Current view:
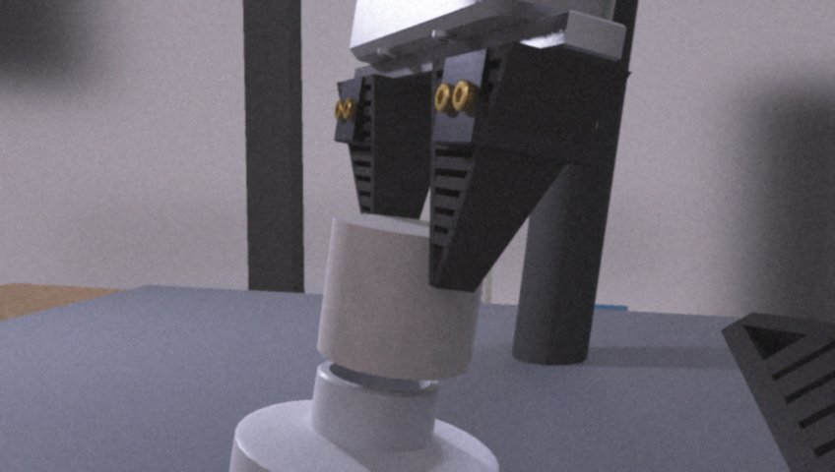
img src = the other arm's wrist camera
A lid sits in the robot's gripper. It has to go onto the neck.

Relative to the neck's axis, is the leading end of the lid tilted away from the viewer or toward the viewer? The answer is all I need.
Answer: away

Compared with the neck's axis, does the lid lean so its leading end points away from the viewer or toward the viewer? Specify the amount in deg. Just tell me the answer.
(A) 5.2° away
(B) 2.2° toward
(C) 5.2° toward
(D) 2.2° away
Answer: D

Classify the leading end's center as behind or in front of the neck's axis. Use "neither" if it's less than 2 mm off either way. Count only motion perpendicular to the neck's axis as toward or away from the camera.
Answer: in front

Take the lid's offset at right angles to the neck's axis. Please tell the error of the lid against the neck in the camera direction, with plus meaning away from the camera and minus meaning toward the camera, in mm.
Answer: -6.5 mm

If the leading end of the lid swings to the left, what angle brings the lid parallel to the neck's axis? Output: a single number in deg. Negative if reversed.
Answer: +1.3
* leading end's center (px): (394, 355)
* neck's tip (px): (379, 374)
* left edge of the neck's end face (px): (320, 365)
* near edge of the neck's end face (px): (376, 391)
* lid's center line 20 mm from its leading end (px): (405, 272)
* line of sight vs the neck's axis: 75.3°
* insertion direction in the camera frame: [-0.16, 0.98, 0.07]
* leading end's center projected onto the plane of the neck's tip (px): (389, 383)
